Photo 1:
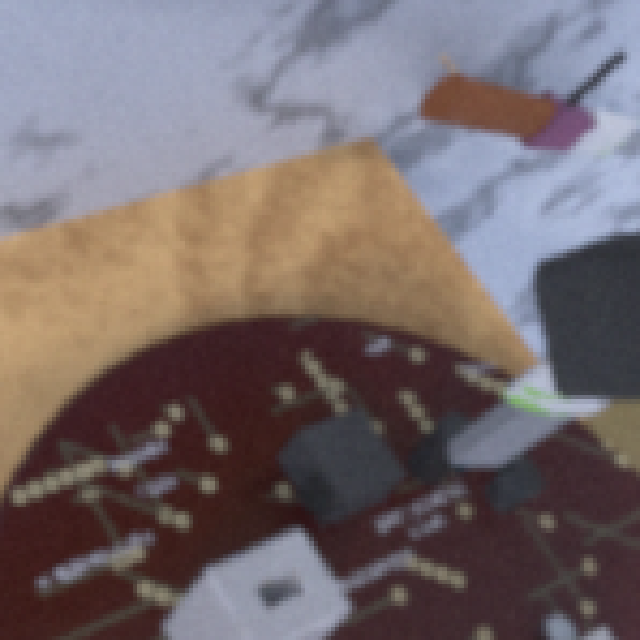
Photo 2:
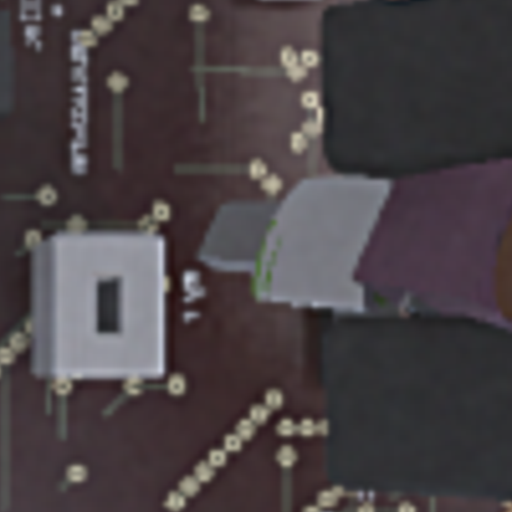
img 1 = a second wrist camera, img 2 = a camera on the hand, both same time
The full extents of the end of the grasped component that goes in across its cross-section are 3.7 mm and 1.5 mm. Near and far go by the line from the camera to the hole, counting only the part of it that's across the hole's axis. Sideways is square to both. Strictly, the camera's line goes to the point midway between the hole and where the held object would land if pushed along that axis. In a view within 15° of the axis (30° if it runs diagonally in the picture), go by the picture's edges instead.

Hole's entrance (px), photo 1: (280, 588)
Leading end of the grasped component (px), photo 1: (471, 455)
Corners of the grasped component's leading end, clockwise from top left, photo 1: (446, 443), (493, 447), (496, 467), (449, 464)
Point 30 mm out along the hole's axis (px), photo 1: (448, 402)
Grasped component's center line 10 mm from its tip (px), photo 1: (548, 401)
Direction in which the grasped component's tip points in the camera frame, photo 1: [-0.29, 0.40, 0.87]
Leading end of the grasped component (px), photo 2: (218, 236)
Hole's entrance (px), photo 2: (108, 305)
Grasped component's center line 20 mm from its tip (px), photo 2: (357, 241)
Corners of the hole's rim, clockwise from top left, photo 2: (94, 277), (121, 277), (121, 333), (95, 333)
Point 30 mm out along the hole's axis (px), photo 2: (193, 290)
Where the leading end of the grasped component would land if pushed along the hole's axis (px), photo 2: (143, 258)
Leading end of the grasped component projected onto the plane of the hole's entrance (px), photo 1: (329, 601)
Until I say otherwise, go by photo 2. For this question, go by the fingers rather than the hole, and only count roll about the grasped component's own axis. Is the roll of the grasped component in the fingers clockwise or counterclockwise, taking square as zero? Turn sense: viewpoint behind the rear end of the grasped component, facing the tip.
Clockwise
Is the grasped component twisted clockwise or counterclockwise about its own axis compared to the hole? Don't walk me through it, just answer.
Clockwise
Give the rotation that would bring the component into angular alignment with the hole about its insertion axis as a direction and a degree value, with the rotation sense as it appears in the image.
anticlockwise 26.0 deg
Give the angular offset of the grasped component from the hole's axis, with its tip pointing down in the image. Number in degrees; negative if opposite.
-4.3
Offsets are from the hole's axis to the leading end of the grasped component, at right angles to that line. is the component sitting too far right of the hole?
yes
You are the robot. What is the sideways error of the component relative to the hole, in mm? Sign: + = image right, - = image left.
+3 mm
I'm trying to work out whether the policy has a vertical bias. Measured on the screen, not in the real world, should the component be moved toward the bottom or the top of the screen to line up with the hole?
Bottom
